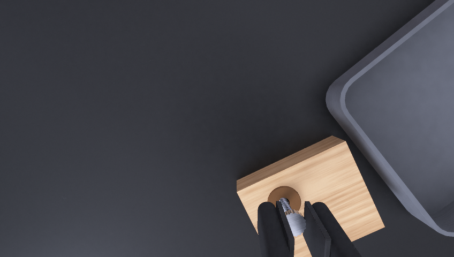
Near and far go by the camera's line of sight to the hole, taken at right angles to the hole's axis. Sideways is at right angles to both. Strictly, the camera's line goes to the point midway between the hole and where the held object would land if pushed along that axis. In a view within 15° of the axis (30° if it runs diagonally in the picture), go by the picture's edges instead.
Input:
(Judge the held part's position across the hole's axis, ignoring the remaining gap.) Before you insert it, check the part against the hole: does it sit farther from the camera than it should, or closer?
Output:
Closer

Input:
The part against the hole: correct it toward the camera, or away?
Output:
away

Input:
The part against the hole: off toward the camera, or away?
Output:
toward the camera
